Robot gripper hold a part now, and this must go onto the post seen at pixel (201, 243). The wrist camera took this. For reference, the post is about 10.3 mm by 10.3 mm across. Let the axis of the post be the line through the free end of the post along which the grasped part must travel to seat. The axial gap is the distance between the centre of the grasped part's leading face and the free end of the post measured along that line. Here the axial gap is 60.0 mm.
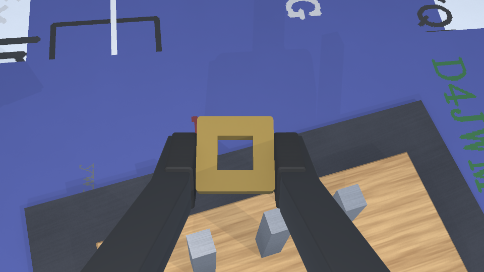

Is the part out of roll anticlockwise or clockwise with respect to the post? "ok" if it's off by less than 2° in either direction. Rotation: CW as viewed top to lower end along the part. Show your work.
Across its lower end, its midline runs from (197, 156) to (273, 156)
Matched to the post, that would run from (198, 167) to (271, 145)
So it's rolled about 17° clockwise
Answer: clockwise
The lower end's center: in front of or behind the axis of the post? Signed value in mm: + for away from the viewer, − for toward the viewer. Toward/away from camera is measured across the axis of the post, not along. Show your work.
Lower end at (235, 156), post at (201, 243)
Gap along the axis ≈ 60.0 mm
Pushed straight on, it lands at (229, 212)
Its miss has a component of 31.5 px away from the viewer
Scale that way ≈ 2.31 px/mm
Offset = 31.5 / 2.31 = 13.6 mm
Answer: 13.6
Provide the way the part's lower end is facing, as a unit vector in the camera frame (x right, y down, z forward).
[-0.01, 0.29, 0.96]
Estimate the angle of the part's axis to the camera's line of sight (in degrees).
15°
